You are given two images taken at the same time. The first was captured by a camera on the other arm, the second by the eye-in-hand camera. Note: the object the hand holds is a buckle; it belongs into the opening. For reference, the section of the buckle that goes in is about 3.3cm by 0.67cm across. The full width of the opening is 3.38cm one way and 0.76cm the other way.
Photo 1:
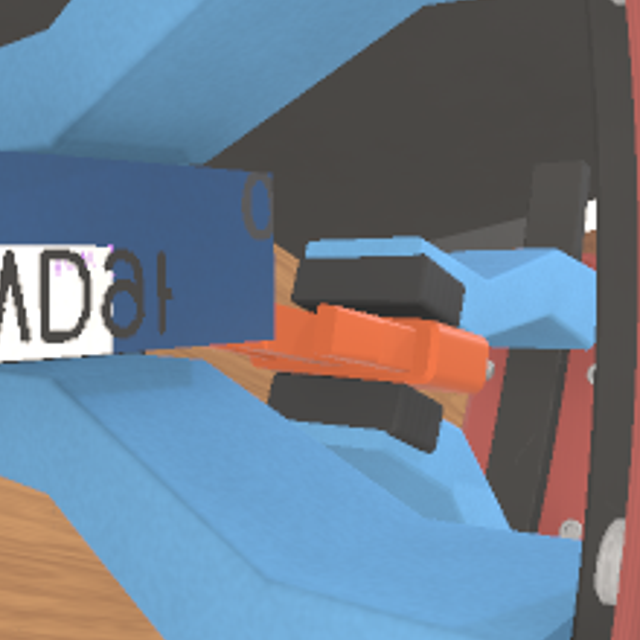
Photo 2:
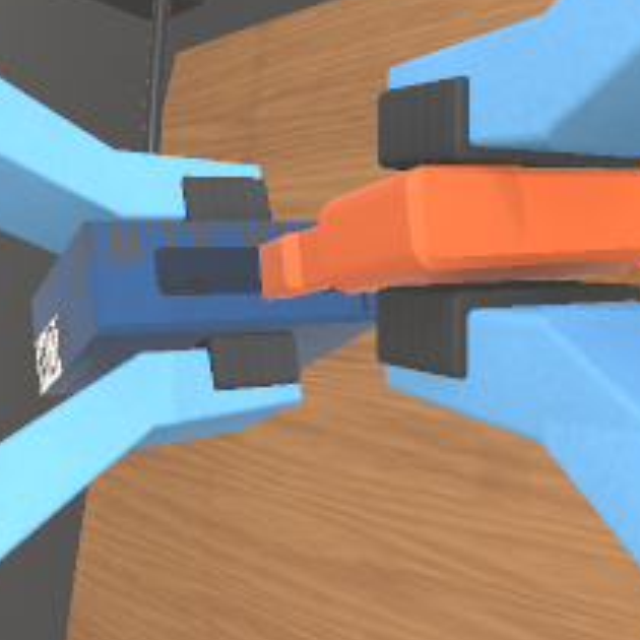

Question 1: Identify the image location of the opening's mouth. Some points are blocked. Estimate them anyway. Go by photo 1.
[110, 259]
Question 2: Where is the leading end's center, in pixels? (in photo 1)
[250, 324]
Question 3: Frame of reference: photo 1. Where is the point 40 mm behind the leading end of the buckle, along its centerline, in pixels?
[394, 358]
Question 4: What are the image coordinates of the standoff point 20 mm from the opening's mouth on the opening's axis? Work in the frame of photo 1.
[220, 259]
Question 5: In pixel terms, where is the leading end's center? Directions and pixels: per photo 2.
[363, 267]
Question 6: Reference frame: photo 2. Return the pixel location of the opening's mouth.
[259, 269]
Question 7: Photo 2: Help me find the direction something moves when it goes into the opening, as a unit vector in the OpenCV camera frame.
[-0.56, 0.34, 0.75]
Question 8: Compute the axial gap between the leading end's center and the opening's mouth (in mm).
27.9 mm
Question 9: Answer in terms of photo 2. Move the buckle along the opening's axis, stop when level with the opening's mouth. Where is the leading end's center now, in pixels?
[277, 326]
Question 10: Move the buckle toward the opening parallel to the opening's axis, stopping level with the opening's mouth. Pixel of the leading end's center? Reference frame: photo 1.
[103, 333]
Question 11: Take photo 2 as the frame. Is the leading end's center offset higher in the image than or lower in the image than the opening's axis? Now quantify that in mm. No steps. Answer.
lower, 8.5 mm
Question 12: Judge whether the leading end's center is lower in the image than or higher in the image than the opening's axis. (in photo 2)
lower
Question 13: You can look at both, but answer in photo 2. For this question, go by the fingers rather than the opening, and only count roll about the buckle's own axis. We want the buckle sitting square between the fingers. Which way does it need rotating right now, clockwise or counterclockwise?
It needs rotating clockwise, by 2°.
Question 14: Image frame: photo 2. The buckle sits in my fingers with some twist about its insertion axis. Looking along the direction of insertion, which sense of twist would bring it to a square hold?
Clockwise
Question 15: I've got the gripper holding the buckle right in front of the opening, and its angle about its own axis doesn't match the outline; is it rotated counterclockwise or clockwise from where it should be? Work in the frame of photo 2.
It's rotated 2° counterclockwise from where it should be.
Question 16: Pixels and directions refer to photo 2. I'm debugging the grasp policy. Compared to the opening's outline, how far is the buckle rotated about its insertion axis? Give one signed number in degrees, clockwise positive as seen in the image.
-2°
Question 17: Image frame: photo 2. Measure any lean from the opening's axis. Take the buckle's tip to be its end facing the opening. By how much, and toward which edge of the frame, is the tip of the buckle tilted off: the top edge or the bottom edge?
11° toward the top edge
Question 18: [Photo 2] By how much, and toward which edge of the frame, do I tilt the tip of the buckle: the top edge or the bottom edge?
11° toward the bottom edge
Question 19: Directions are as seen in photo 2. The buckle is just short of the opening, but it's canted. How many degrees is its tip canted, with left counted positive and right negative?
+4°
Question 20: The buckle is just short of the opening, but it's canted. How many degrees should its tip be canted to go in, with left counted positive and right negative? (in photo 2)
-4°
